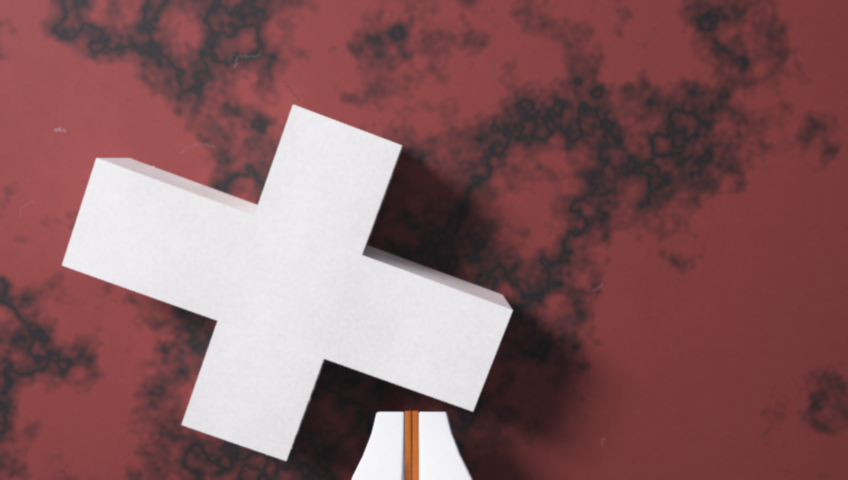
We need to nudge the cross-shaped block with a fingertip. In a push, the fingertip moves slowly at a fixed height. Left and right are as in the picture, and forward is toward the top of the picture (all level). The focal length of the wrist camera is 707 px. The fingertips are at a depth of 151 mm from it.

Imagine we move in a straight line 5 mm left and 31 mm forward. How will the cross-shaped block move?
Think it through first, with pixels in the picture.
The push goes from [411, 422] to [389, 280].
In the picture, it goes mostly up.
The center of mass is at [296, 280].
The push's line passes right of the center of mass.
Pushing up, right of the center of mass, turns it counterclockwise.
Answer: It slides, and turns counterclockwise by about 25° (seen from above).

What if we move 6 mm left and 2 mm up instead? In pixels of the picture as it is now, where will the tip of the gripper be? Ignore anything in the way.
[380, 426]
